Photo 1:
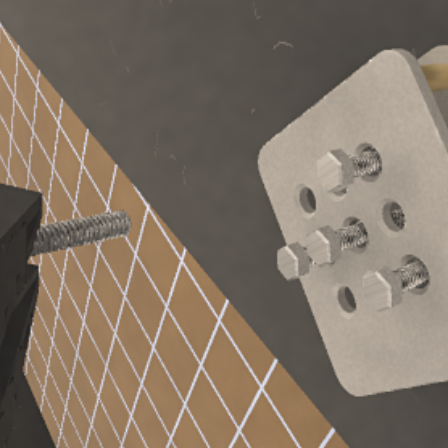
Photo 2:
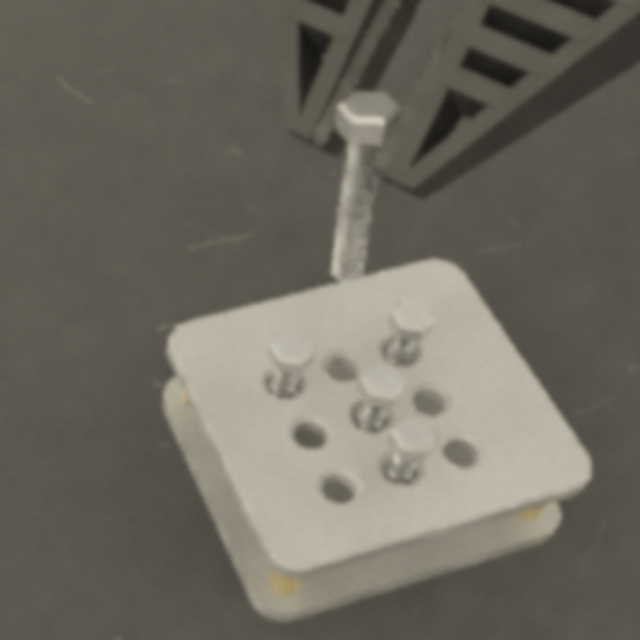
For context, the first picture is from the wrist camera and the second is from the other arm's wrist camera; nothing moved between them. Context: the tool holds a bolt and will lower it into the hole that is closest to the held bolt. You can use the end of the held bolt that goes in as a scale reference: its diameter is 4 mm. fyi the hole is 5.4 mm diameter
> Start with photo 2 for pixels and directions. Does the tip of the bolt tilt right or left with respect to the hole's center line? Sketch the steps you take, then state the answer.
Tip at x=347, y=272
20 mm back along its center line: x=365, y=134
If it were straight, that would be at x=380, y=150
The difference has a component of 18.7 px left
At about 8.83 px/mm, that's 18.7 / 8.83 = 2.1 mm
Its tail end leans asin(2.1 / 20) = 6° that way, so its tip points right
=> Right
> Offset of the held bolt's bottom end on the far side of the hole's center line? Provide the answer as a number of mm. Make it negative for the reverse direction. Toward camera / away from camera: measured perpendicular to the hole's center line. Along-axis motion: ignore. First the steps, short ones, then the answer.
Photo 2: tip at x=347, y=272, hole at x=311, y=432
Photo 1: tip at x=124, y=222, hole at x=334, y=183
Let g be the gap along the axis, d the offset away from photo 2's camera, and s the offset to the right in photo 2
s ≈ -1.2 mm
In photo 2 it looks 21.0 mm out along the axis: 0.6 g + 0.8 d = 21.0
In photo 1 it looks 31.6 mm out along the axis: 0.77 g - 0.57 d + 0.28 s = 31.6
Solving: g = 39.2 mm, d = -3.1 mm
=> -3.1
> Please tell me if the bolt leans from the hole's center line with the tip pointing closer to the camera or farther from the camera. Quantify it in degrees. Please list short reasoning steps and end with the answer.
Tip at x=347, y=272
20 mm back along its center line: x=365, y=134
If it were straight, that would be at x=380, y=150
The difference has a component of 14.2 px farther from the camera
At about 5.86 px/mm, that's 14.2 / 5.86 = 2.4 mm
Its tail end leans asin(2.4 / 20) = 7° that way, so its tip points closer to the camera
=> Closer, 7 degrees
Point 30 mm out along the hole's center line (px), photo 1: x=190, y=221
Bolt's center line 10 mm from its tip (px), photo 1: x=56, y=236
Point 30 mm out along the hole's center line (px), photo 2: x=347, y=304
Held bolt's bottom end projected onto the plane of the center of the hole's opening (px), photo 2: x=299, y=446
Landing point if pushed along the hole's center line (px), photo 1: x=323, y=172
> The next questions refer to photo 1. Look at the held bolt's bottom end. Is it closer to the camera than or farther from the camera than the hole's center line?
Farther
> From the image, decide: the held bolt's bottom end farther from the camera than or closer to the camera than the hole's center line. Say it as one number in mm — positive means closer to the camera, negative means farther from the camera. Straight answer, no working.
-2.3
